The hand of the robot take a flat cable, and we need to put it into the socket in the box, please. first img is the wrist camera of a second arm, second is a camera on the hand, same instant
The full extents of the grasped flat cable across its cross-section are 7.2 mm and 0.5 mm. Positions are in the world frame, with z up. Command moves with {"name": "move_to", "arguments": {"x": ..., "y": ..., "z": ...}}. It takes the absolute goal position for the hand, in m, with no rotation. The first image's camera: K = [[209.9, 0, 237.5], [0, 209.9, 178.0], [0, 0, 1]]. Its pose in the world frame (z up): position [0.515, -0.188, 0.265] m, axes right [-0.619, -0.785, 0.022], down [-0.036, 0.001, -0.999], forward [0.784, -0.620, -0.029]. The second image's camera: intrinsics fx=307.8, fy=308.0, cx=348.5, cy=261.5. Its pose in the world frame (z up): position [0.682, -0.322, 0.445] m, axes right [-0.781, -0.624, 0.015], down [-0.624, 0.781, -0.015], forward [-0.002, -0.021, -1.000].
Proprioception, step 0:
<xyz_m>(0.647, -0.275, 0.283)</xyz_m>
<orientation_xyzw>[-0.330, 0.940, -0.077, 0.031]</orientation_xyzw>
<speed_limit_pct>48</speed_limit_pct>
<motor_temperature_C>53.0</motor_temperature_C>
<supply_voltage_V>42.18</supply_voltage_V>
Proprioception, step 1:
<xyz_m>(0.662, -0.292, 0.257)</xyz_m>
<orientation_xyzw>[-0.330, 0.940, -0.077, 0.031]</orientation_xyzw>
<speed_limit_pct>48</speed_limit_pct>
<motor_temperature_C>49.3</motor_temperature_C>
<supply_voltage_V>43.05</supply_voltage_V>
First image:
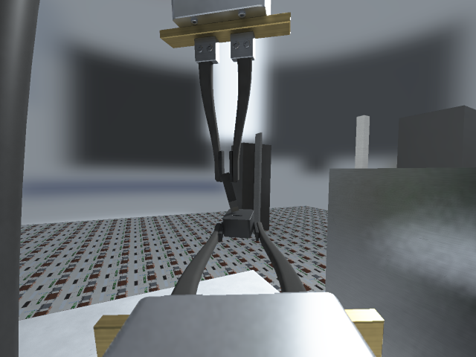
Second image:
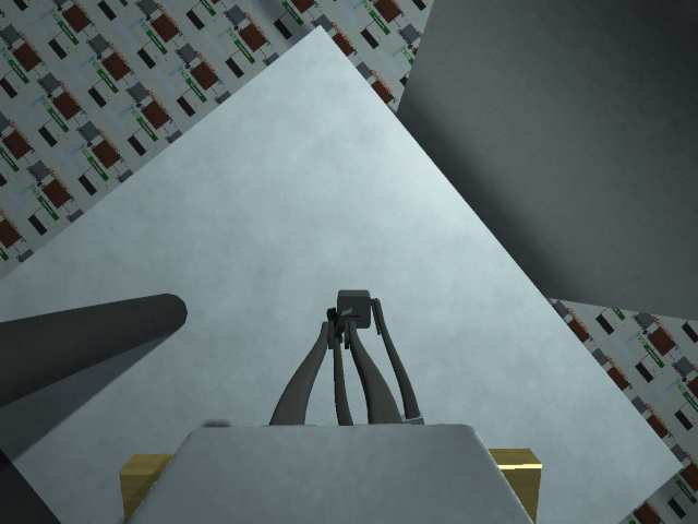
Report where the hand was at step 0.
(0.647, -0.275, 0.283)
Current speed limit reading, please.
48%
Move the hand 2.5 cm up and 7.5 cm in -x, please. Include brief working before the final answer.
Now at (0.662, -0.292, 0.257)
Move by (-0.075, 0.000, 0.025)
x: 0.662 - 0.075 = 0.587
y: -0.292 + 0.000 = -0.292
z: 0.257 + 0.025 = 0.282
Answer: {"name": "move_to", "arguments": {"x": 0.587, "y": -0.292, "z": 0.282}}
